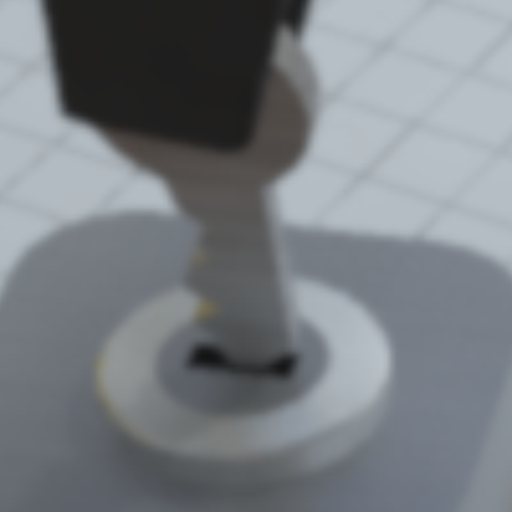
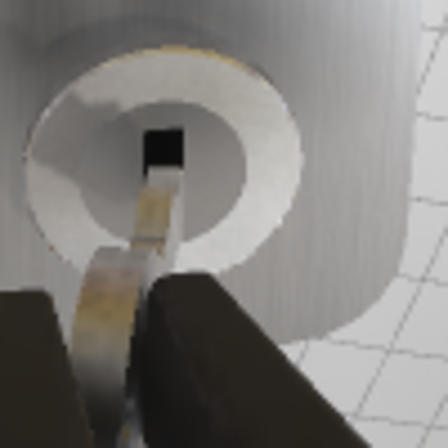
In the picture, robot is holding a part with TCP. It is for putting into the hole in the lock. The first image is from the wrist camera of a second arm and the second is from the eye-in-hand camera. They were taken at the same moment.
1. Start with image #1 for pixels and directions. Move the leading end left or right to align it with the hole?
left
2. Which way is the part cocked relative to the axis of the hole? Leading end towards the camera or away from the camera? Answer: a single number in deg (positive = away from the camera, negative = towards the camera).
10
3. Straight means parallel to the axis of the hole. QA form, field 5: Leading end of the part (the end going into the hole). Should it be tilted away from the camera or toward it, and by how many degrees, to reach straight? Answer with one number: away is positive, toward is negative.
-10°
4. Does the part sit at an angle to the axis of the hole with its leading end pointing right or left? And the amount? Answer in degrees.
3° right
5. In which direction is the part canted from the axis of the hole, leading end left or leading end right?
right
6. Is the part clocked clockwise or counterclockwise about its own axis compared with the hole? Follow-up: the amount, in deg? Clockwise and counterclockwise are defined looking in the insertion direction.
0°
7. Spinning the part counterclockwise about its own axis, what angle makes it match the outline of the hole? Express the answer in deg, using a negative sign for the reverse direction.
0
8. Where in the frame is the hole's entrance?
[242, 361]
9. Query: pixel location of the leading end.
[251, 353]
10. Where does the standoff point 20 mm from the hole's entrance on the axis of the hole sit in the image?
[221, 165]
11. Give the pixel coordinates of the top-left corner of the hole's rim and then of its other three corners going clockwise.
[194, 342], [301, 354], [291, 379], [183, 367]
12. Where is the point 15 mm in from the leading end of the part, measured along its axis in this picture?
[227, 230]
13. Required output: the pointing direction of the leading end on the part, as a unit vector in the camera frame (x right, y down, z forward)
[0.04, 0.62, 0.78]
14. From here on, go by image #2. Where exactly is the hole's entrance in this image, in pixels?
[163, 175]
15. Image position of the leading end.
[170, 183]
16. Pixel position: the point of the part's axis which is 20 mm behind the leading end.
[137, 299]
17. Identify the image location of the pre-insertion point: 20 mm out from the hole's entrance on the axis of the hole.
[179, 290]
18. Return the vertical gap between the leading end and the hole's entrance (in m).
0.0004
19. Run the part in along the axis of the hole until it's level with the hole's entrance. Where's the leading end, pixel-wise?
[169, 181]
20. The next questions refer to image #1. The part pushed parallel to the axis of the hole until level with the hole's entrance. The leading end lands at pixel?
[251, 357]
